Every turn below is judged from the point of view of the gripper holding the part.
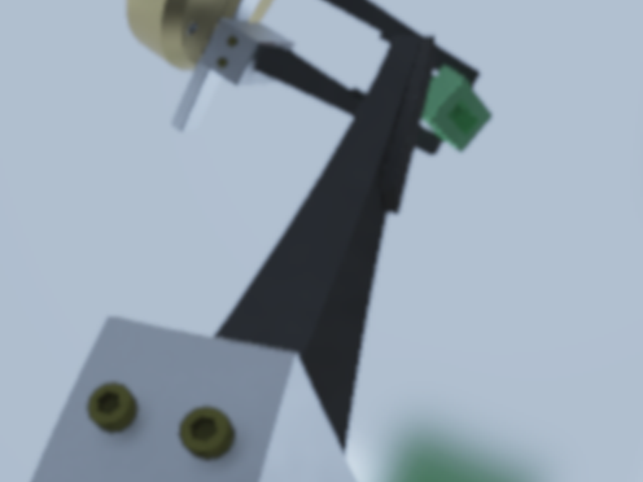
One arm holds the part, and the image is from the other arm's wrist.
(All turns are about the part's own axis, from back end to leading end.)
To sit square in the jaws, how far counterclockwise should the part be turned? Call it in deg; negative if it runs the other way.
-19.2
